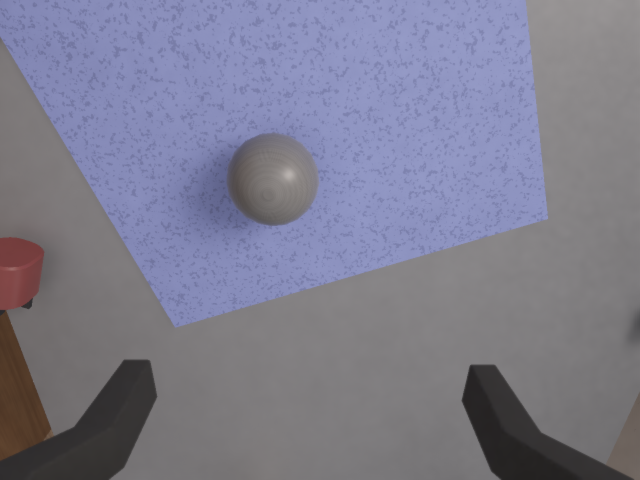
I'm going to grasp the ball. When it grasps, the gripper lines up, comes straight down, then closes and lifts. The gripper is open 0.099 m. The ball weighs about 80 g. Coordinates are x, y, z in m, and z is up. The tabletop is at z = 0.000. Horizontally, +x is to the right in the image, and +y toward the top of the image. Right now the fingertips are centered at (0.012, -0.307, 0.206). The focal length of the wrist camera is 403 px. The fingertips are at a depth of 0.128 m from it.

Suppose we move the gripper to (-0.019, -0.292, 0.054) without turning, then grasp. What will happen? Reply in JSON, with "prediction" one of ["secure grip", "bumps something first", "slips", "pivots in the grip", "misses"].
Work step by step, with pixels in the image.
Open fingertips: (187, 187) and (341, 190)
Their height above the table: 0.054 m
Way in: clear.
The fingers overlap it by 0.010 m from their tips.
They meet a corner or a slope.
That's too steep for friction to hold.
Answer: {"prediction": "slips"}
